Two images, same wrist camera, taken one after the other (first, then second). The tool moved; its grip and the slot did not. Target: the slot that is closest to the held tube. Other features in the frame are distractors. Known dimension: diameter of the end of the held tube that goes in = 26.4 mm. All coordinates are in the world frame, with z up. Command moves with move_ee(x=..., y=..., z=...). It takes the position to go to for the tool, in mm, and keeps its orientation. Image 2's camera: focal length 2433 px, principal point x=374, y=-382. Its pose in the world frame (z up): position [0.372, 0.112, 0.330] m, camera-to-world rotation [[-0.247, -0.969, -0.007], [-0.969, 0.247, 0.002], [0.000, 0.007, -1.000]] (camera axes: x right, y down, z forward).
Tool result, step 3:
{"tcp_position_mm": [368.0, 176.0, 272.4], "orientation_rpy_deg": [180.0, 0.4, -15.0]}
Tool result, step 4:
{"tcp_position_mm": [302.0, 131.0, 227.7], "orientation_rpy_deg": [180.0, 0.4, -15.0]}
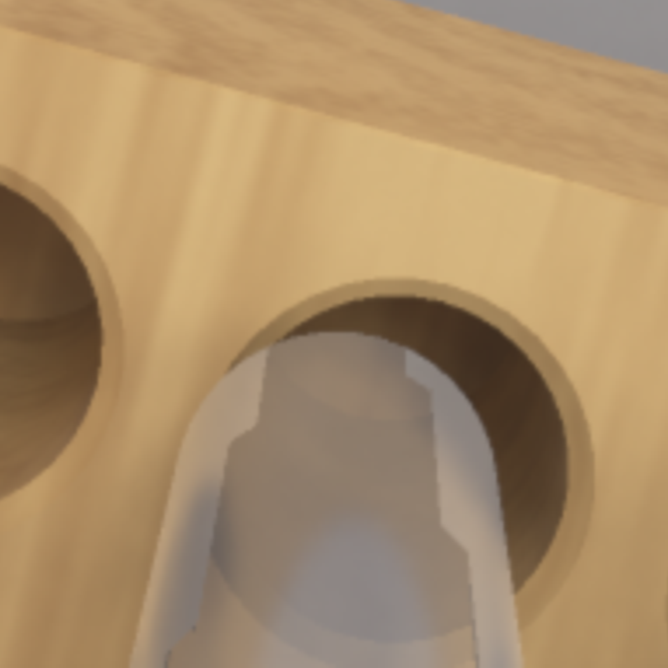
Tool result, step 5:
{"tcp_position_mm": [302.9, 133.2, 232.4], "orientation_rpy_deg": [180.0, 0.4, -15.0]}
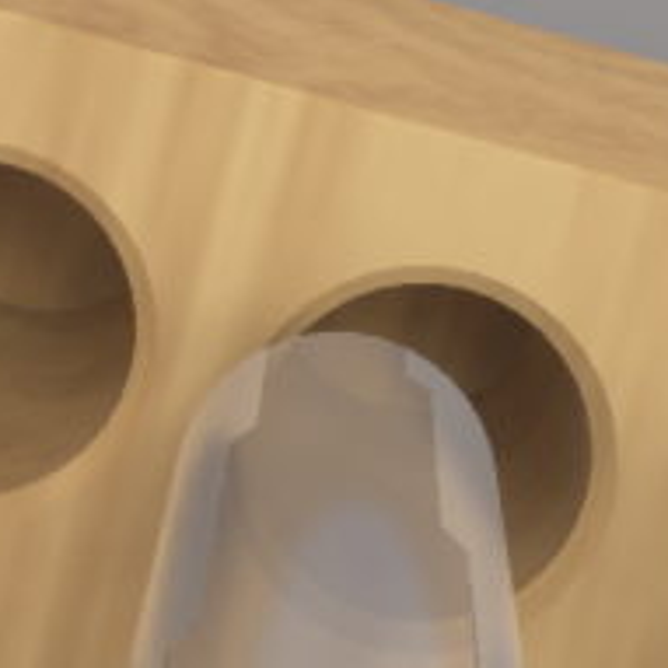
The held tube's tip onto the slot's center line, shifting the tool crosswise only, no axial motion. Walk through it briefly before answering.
Now at [302.9, 133.2, 232.4]
Move by [-1.6, -7.1, 0.0]
x: 302.9 - 1.6 = 301.3
y: 133.2 - 7.1 = 126.1
z: 232.4 + 0.0 = 232.4
Final answer: move_ee(x=301.3, y=126.1, z=232.4)
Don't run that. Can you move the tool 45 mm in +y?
move_ee(x=302.9, y=178.2, z=232.4)
